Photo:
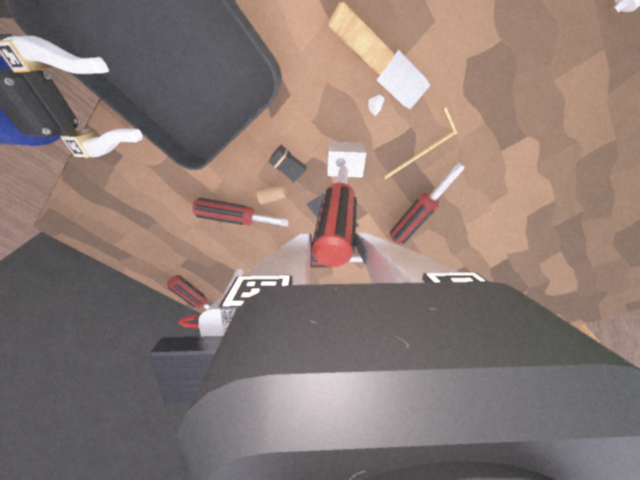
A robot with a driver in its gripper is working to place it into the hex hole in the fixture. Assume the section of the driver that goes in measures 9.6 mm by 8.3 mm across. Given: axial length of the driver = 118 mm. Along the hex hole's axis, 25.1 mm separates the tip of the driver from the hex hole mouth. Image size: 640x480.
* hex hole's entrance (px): [340, 162]
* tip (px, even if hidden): [343, 169]
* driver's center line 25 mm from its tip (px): [341, 182]
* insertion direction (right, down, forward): [0.02, -0.65, 0.76]
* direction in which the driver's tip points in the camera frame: [0.13, -0.65, 0.75]
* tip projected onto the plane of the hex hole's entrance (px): [342, 159]
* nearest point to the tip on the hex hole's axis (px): [341, 173]

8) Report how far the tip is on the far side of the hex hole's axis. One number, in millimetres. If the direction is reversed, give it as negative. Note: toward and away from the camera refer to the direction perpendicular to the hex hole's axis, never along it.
-3.6

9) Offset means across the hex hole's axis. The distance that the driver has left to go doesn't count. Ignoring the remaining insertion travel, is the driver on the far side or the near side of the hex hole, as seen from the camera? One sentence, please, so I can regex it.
It is on the near side.

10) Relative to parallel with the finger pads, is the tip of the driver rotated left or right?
right

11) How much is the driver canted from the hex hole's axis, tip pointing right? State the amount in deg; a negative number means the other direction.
6

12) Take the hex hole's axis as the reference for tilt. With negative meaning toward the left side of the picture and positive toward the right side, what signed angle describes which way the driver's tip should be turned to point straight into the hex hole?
-6°
